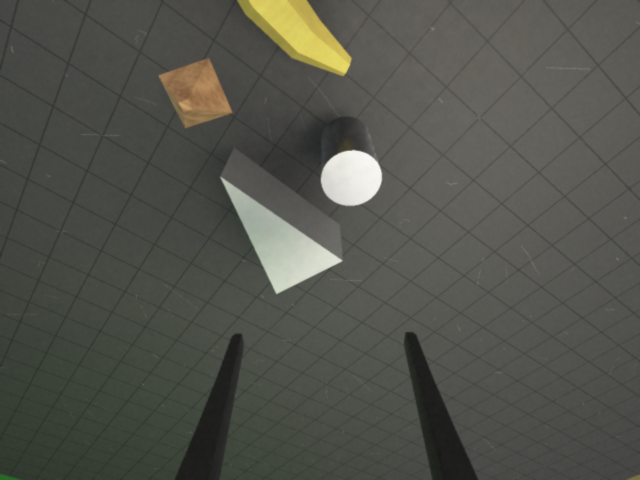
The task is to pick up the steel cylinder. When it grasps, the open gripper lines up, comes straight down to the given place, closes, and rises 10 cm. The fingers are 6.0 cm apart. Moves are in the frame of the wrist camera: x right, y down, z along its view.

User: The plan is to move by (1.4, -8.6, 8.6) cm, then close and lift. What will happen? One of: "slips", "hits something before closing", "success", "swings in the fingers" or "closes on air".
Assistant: success

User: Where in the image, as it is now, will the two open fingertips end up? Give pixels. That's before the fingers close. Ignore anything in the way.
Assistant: (295, 158) and (396, 156)

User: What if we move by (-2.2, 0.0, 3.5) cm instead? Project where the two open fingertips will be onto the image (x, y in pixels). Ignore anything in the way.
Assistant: (210, 319) and (340, 318)

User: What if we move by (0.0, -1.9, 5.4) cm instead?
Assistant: (264, 275) and (381, 274)

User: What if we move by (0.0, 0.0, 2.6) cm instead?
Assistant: (255, 323) and (391, 322)

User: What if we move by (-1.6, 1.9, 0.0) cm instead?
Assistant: (199, 389) and (361, 388)

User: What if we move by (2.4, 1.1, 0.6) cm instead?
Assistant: (307, 363) and (462, 362)

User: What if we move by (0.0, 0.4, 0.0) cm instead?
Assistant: (243, 351) and (404, 349)

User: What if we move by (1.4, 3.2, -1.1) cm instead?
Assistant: (275, 441) and (451, 439)

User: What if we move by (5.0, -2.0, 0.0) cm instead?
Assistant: (377, 285) and (539, 283)
